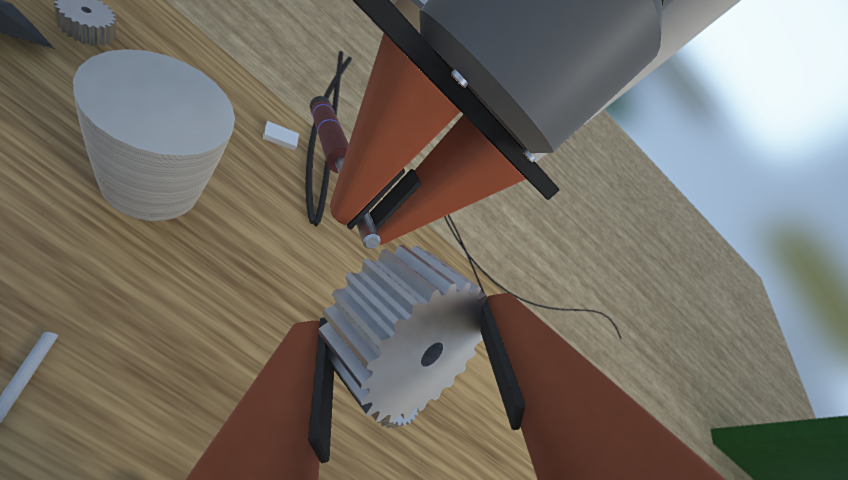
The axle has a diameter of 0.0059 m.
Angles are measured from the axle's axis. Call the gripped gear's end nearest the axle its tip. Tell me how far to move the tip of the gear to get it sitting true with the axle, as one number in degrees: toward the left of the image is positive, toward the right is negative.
-20°

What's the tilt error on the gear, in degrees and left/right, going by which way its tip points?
20° left

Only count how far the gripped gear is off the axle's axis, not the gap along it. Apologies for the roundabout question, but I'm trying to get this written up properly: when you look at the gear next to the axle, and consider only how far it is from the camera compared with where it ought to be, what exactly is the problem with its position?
It's too close to the camera

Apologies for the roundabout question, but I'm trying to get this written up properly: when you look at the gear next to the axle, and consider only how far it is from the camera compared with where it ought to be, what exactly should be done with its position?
Move it farther from the camera

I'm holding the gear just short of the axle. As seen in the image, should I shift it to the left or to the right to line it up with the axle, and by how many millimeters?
To the right, 3 mm
